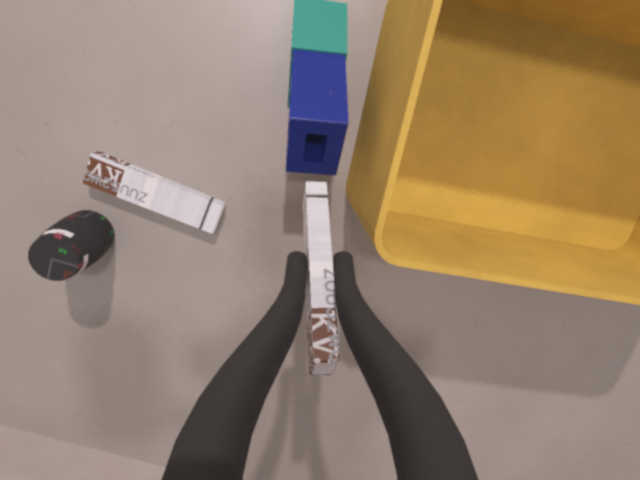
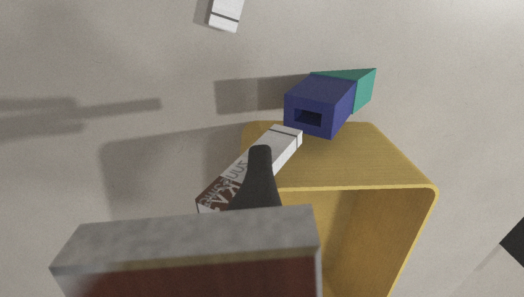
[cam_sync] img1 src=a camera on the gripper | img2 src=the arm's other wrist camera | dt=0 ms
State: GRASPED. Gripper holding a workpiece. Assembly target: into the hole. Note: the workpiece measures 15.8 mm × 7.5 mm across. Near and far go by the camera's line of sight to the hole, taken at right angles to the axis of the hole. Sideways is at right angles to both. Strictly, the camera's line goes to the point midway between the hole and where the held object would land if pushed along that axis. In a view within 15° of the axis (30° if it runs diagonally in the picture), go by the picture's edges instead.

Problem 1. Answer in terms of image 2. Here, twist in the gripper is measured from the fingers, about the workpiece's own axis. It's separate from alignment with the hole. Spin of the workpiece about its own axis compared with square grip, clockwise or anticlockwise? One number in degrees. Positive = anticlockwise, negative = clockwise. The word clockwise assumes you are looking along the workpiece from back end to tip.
-6
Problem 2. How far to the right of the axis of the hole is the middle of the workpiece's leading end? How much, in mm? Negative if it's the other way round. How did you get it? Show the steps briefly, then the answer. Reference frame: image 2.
Tip at (288, 132), hole at (307, 117)
Gap along the axis ≈ 21.1 mm
Pushed straight in, it lands at (304, 116)
Its miss has a component of 2.3 px to the left
Scale that way ≈ 1.76 px/mm
Offset = 2.3 / 1.76 = 1.3 mm
Final answer: -1.3
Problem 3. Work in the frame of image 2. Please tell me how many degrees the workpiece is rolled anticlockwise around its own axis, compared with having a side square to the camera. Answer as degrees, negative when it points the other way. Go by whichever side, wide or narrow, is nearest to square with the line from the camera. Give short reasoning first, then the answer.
Across its tip, its midline runs from (276, 129) to (301, 135)
Square to the camera, that would run from (278, 123) to (298, 142)
So it's rolled about 36° anticlockwise
Final answer: 36
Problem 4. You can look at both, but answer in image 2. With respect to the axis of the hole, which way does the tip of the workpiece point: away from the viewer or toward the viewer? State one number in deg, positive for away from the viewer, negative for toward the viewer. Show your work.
If it were straight, the workpiece would be seen about 37° from end-on
It's seen about 40° from end-on
Its back end leans 40 - 37 = 3° away from the viewer, so its tip points toward the viewer
Final answer: -3
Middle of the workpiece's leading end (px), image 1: (314, 193)
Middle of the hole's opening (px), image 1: (314, 149)
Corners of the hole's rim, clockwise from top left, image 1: (306, 133), (327, 135), (322, 164), (302, 162)
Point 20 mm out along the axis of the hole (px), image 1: (314, 188)
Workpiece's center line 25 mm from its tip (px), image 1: (317, 251)
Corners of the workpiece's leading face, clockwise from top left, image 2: (276, 124), (301, 130), (301, 140), (276, 134)
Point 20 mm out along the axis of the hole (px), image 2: (292, 132)
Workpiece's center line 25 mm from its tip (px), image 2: (264, 157)
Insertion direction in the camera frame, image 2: [0.49, -0.46, 0.74]
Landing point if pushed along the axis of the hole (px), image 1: (314, 152)
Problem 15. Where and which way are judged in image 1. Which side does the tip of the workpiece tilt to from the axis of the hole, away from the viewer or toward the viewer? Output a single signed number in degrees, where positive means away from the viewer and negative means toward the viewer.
-1
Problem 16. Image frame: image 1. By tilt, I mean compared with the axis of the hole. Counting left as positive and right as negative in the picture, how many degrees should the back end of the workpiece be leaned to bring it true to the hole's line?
3°
